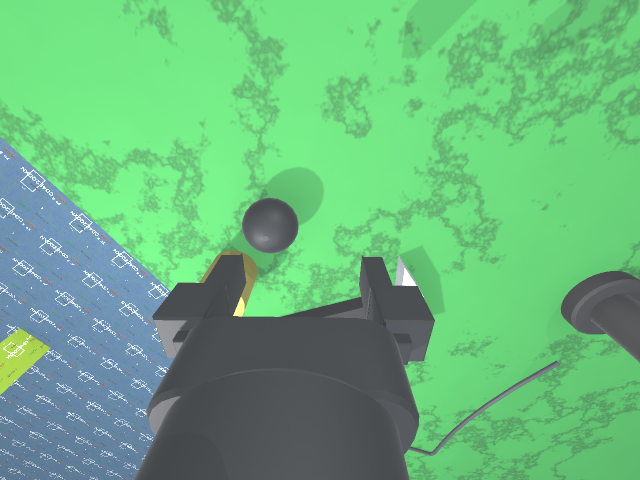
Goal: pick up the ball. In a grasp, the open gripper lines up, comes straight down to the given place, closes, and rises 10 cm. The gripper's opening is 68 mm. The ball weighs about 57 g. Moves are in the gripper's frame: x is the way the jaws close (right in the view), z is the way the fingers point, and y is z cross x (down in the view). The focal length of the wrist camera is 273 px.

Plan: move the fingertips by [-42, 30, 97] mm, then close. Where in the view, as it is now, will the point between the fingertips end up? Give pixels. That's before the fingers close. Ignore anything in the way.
[265, 238]

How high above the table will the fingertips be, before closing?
51 mm

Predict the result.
It slips out of the fingers as they lift.
